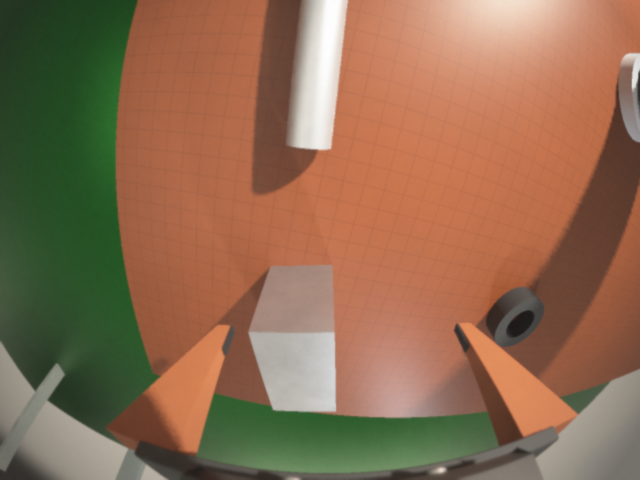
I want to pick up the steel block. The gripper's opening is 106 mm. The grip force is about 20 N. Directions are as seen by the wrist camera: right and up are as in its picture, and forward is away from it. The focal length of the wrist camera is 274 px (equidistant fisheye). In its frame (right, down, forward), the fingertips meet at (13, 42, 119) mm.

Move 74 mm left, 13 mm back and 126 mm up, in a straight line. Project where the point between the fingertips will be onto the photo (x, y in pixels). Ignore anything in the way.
(195, 68)

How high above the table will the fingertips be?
31 mm

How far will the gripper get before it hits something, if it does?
All the way

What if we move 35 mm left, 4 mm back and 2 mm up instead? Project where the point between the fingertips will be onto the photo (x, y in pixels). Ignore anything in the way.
(268, 329)

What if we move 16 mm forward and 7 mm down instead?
(344, 334)

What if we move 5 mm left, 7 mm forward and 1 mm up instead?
(335, 325)

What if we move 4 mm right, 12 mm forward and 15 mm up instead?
(353, 295)
